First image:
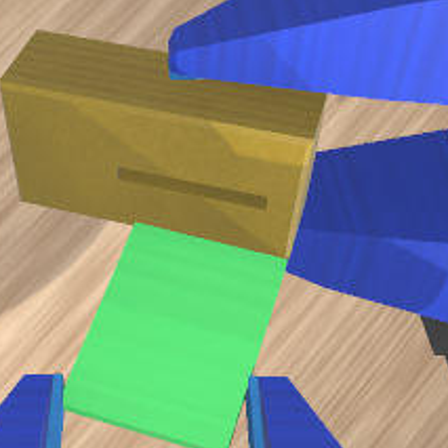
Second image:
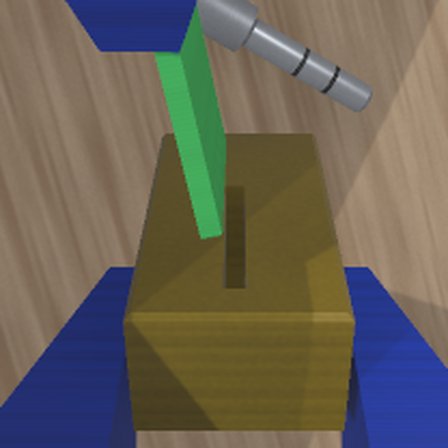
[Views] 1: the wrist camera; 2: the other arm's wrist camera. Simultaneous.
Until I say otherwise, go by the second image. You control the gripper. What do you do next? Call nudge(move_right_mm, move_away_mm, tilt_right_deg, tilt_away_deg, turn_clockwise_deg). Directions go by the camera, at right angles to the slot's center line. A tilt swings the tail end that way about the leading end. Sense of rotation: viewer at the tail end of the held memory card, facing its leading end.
nudge(2.2, 5.6, 11, -2, 0)

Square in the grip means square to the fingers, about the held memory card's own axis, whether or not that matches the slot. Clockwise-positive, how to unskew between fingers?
+4°

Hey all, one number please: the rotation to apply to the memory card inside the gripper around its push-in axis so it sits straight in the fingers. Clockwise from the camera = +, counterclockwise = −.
4°
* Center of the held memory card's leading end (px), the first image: (210, 243)
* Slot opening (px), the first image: (190, 188)
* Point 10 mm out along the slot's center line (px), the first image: (173, 230)
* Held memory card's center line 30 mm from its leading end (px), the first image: (145, 418)
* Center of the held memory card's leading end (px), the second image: (215, 186)
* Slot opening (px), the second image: (234, 232)
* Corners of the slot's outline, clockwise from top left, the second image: (225, 186), (244, 186), (246, 288), (222, 288)
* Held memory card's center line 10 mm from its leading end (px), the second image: (195, 98)
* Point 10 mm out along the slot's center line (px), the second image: (234, 156)
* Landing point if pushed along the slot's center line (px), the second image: (216, 256)
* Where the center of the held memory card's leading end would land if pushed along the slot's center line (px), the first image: (224, 205)

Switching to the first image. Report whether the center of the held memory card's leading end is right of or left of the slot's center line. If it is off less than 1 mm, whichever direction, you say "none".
Right

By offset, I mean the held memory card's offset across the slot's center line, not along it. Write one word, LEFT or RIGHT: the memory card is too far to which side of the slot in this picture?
RIGHT
